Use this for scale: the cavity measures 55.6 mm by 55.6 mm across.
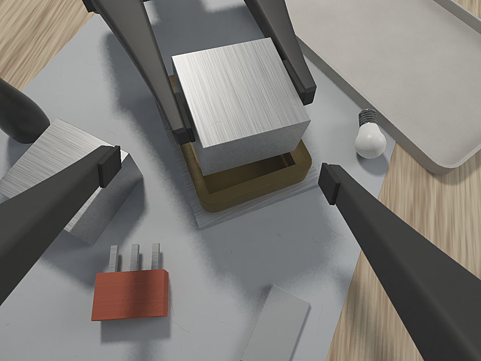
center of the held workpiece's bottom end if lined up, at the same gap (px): x=237, y=123
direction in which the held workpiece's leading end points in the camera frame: [-0.10, 0.37, 0.92]

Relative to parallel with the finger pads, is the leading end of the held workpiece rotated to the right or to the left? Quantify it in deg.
left, 7°

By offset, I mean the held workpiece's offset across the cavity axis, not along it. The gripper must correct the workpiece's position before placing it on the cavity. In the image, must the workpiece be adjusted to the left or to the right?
To the right

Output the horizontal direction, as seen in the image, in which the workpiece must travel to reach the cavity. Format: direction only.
right
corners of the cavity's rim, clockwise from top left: x=181, y=119, x=260, y=95, x=295, y=164, x=209, y=194
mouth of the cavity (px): x=236, y=141

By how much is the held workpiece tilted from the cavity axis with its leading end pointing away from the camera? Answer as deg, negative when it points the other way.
+2

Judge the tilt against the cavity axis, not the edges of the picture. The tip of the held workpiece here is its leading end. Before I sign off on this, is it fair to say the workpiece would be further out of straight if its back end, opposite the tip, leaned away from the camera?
No

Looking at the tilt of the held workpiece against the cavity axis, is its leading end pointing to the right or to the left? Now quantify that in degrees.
left, 5°

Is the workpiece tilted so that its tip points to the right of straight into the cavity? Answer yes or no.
no

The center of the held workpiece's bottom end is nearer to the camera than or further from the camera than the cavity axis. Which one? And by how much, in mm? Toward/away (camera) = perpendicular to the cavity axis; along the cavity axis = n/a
further, 0.3 mm
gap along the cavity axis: 19.7 mm
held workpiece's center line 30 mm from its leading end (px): x=239, y=89
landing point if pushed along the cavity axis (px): x=234, y=140
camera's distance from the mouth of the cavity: 20.3 cm
